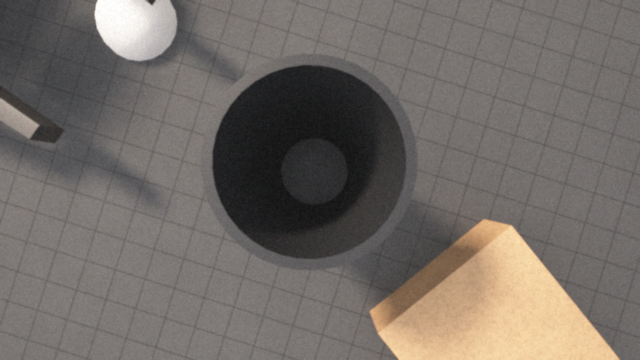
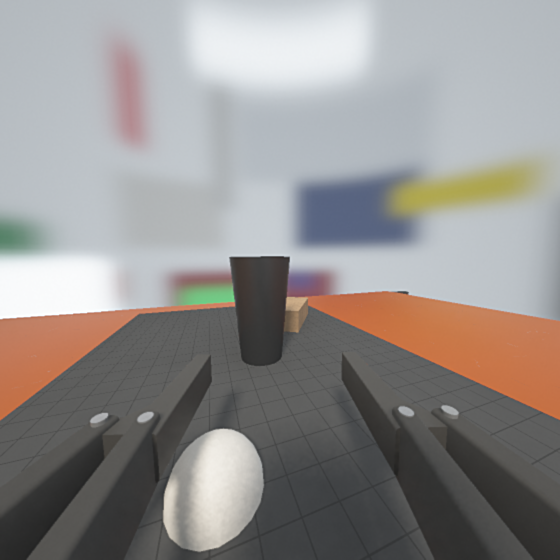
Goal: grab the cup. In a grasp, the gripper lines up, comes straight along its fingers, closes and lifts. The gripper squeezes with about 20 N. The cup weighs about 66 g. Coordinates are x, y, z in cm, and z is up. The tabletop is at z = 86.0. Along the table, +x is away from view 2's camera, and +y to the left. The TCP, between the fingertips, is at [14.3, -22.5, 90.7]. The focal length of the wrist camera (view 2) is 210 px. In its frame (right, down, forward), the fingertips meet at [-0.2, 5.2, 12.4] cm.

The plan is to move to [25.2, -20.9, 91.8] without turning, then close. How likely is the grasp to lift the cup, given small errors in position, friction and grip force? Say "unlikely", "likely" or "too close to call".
likely

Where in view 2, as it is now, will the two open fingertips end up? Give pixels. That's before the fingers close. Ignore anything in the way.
[229, 308] and [298, 307]

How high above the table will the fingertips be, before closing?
5.8 cm

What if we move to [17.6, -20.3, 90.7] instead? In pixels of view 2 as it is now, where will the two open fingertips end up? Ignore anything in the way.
[197, 345] and [299, 343]

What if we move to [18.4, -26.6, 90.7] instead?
[281, 340] and [378, 339]

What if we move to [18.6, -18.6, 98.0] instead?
[174, 247] and [276, 246]

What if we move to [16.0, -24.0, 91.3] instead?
[241, 347] and [356, 345]

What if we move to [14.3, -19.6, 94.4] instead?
[158, 307] and [292, 306]

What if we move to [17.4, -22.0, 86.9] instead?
[219, 395] and [321, 393]

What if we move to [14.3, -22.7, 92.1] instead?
[213, 347] and [345, 344]

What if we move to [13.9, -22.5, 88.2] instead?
[211, 413] and [342, 410]
